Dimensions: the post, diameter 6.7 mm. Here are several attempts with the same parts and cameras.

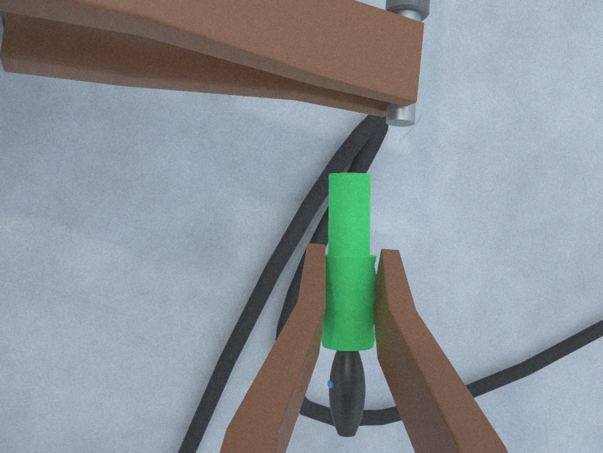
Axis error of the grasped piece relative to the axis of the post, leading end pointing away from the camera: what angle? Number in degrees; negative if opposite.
-6

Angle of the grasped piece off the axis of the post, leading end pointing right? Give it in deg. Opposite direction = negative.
-3

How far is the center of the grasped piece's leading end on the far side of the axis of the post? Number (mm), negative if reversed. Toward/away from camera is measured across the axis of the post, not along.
25

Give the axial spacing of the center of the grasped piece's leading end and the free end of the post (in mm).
8

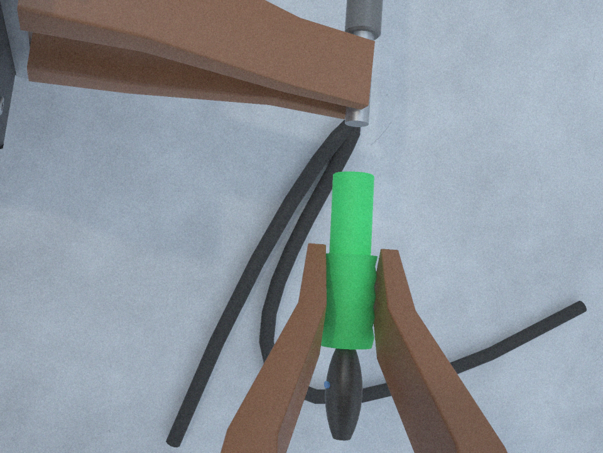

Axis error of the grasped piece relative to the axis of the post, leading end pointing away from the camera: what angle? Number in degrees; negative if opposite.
-2

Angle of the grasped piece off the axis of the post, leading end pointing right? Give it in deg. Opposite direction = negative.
-1

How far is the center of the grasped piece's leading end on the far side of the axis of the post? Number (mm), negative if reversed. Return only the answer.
-1

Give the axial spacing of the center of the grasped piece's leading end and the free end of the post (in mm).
15

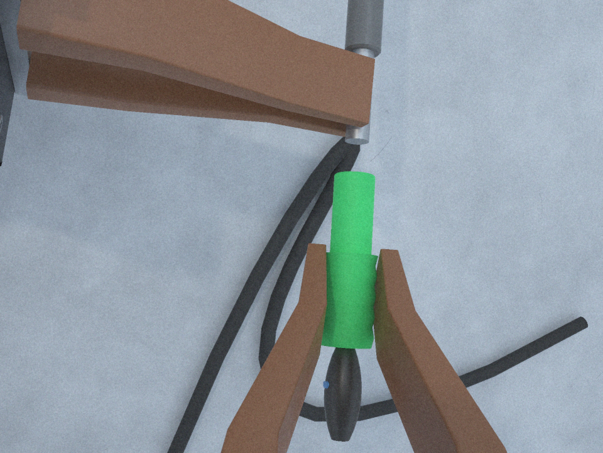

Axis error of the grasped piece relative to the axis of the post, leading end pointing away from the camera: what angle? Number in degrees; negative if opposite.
-1

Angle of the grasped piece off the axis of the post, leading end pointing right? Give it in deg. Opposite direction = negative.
0

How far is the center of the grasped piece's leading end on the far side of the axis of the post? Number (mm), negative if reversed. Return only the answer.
0

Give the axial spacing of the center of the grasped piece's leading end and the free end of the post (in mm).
10

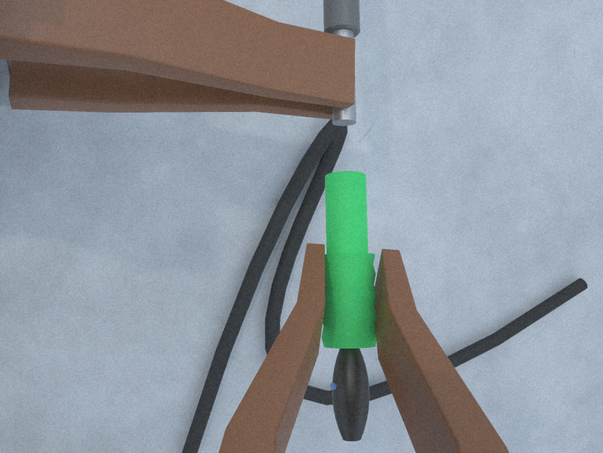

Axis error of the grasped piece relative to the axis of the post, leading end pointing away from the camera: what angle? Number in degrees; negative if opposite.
0

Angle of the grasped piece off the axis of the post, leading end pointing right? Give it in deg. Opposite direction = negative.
0

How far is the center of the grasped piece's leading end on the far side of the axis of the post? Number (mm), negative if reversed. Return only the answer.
0

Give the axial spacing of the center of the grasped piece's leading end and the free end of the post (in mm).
15
